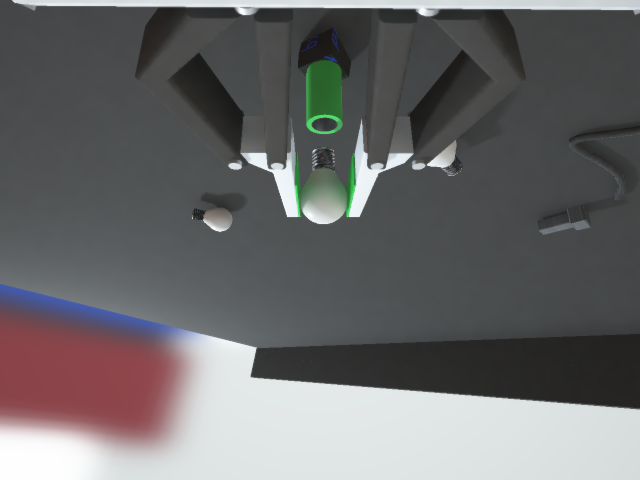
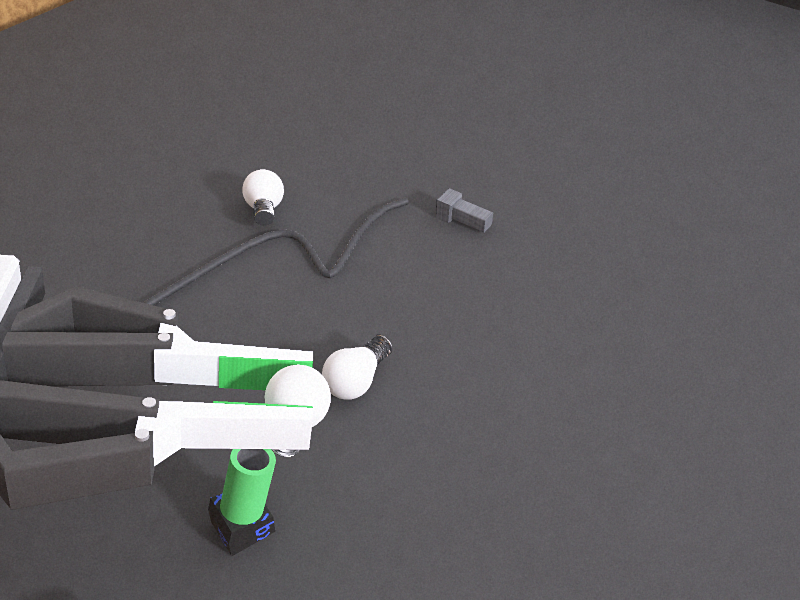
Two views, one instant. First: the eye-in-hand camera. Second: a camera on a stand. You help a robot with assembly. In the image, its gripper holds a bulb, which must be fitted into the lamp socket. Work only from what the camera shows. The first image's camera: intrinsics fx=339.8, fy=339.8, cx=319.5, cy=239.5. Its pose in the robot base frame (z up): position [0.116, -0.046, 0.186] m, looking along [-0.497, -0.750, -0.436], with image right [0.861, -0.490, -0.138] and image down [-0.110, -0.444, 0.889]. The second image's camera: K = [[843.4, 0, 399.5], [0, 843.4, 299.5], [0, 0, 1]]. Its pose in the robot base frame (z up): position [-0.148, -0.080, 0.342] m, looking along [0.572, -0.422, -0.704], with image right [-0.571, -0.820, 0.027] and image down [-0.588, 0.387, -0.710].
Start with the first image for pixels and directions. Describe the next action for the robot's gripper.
Move the bulb 0.08 cm right and 1.11 cm toward the camera. Then push it straight in.
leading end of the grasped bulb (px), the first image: (323, 151)
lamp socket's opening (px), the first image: (324, 124)
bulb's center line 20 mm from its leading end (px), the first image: (323, 187)
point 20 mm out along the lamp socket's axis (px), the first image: (324, 162)
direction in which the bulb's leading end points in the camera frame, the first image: [-0.01, -0.98, 0.21]
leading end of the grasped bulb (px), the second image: (284, 446)
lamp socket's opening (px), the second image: (253, 458)
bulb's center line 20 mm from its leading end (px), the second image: (294, 410)
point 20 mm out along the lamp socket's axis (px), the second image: (261, 422)
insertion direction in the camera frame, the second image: [-0.26, 0.79, 0.56]
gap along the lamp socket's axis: 0.89 cm
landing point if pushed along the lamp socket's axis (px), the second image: (280, 462)
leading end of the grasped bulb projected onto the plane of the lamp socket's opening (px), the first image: (323, 136)
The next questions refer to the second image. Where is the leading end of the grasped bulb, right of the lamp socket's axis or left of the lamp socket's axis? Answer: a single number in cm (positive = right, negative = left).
+1.10
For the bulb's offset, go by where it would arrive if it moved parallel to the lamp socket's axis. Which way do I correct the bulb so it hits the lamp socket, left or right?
left
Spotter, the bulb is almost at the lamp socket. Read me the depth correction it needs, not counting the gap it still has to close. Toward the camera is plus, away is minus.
+1.1 mm
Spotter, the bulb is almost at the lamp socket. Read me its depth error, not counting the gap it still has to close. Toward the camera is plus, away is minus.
-1.1 mm
